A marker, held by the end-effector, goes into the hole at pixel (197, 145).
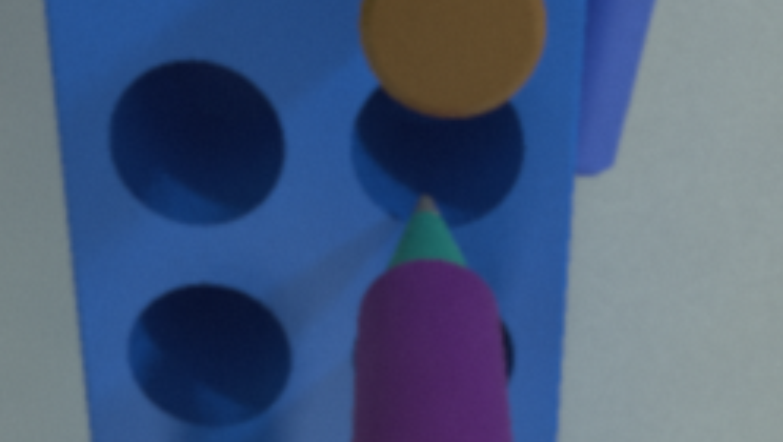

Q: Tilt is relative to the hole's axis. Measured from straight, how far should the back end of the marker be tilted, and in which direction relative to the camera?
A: 5°, toward the camera

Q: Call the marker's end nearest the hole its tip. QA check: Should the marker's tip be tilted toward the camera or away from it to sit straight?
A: The tip should be tilted 5° away from the camera.

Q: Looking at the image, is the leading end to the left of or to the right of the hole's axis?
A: right

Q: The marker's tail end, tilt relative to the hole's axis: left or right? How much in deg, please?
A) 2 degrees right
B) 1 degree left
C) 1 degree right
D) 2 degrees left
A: A

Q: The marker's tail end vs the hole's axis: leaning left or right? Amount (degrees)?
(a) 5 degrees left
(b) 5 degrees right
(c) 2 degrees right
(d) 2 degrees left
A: c

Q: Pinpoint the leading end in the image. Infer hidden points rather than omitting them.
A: [424, 201]

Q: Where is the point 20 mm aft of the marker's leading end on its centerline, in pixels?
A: [427, 283]

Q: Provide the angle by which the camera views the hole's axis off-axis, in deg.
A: 21

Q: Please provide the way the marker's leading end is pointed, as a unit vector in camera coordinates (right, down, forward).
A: [-0.04, -0.53, 0.85]

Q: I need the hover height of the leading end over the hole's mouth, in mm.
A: 1.8

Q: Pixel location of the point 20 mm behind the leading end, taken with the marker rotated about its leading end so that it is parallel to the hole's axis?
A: [425, 269]

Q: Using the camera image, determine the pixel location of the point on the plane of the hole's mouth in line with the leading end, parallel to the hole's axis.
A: [424, 195]
